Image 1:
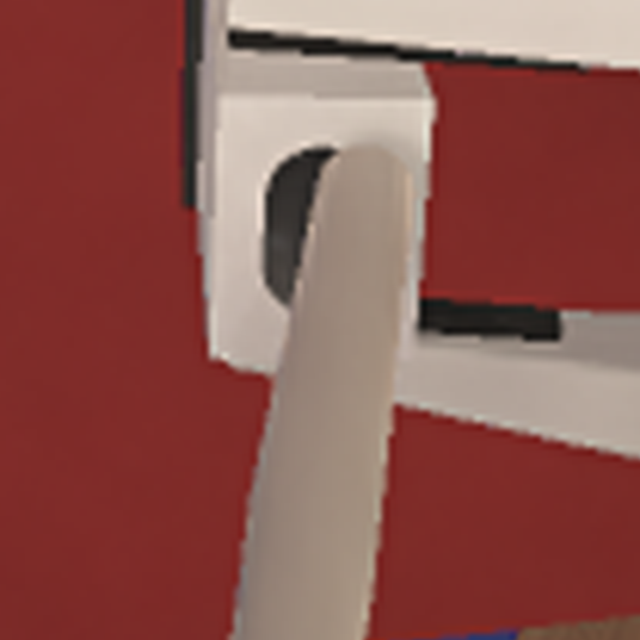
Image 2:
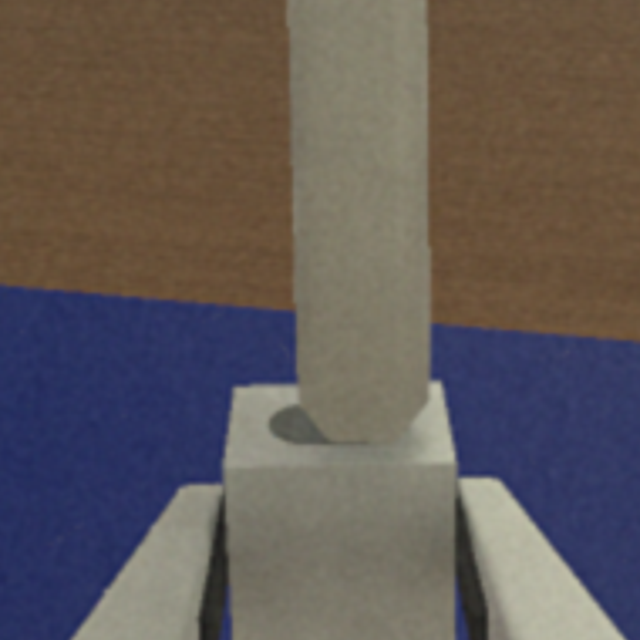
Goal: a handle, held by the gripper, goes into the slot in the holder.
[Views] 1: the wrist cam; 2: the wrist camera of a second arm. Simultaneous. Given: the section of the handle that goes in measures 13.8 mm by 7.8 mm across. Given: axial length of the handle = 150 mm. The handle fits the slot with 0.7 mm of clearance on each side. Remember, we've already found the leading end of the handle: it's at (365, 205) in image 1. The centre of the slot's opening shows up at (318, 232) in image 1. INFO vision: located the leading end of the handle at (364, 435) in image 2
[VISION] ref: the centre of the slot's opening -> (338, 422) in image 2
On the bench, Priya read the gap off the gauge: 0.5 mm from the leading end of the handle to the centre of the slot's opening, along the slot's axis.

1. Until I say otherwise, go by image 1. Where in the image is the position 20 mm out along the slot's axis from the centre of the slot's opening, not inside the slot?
(339, 338)
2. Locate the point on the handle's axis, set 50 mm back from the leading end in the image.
(317, 509)
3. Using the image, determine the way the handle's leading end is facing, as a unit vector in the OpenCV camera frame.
[0.11, -0.41, 0.91]
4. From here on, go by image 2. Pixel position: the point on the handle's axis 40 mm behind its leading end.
(358, 52)
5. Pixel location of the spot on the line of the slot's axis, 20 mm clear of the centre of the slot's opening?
(334, 249)
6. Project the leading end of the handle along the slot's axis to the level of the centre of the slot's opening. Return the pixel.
(364, 439)
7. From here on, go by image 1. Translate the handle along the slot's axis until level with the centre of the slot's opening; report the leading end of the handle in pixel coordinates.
(365, 203)
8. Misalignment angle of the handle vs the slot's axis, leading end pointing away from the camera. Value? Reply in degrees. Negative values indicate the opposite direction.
3
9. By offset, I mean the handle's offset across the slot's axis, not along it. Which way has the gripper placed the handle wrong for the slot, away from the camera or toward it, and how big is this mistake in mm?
Toward the camera, 2 mm.
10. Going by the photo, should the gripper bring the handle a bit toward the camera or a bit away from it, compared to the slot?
A bit away from the camera, 2 mm.
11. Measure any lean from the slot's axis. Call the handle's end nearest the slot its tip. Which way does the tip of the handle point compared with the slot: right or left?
Right
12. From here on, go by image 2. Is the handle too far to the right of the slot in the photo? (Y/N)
Y
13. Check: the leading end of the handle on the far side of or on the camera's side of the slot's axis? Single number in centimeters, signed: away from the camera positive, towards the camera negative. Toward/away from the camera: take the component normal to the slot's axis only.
-0.4
